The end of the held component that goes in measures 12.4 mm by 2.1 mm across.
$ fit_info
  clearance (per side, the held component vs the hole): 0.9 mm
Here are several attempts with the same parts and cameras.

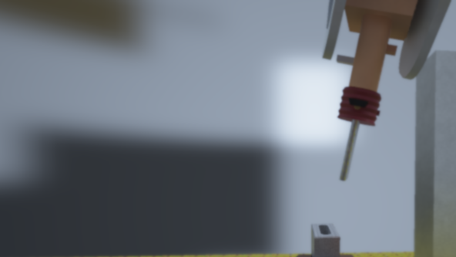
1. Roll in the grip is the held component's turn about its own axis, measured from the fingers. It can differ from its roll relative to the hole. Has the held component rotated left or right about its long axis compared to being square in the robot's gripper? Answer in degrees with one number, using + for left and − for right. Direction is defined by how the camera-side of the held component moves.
14
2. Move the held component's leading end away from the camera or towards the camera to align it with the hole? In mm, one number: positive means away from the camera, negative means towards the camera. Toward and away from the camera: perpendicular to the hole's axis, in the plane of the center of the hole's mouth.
5.9
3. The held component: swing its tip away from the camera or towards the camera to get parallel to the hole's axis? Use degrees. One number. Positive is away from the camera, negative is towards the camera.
0
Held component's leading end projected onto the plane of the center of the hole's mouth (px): [342, 233]

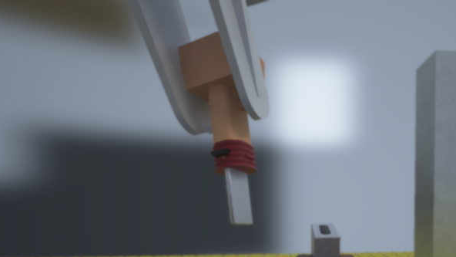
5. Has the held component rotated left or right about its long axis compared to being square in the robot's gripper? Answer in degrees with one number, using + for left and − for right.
5
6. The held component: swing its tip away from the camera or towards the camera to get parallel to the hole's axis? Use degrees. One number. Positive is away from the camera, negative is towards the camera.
19
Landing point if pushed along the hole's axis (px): [242, 231]

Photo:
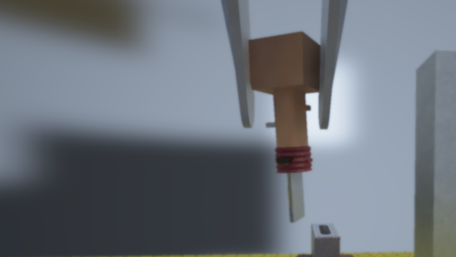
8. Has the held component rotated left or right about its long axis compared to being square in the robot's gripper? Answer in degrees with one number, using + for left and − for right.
24
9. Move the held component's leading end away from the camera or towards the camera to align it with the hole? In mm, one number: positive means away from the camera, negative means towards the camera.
-12.0
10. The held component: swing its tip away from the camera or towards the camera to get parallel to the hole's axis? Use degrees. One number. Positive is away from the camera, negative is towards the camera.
0
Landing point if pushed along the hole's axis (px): [297, 222]

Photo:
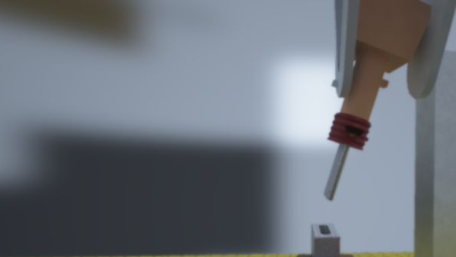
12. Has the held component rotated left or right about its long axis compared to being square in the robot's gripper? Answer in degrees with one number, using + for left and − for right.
-2
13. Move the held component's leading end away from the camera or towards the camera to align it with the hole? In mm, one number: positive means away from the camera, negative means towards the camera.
1.8
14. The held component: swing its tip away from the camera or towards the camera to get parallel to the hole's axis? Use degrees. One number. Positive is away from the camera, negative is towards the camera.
1
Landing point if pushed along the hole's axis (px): [327, 230]

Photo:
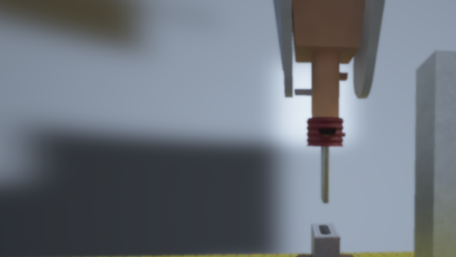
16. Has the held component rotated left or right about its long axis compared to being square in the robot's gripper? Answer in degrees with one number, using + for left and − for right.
0
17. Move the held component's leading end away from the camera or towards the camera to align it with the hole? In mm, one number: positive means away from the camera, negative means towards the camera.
0.0
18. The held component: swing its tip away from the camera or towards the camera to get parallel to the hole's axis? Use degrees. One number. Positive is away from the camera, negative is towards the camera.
0
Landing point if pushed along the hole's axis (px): [324, 229]
